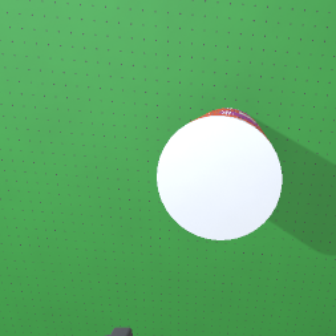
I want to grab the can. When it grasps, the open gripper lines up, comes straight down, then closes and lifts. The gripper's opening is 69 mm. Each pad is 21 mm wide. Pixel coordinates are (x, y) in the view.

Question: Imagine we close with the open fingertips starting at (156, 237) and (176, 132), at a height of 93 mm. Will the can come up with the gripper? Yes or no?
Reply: No
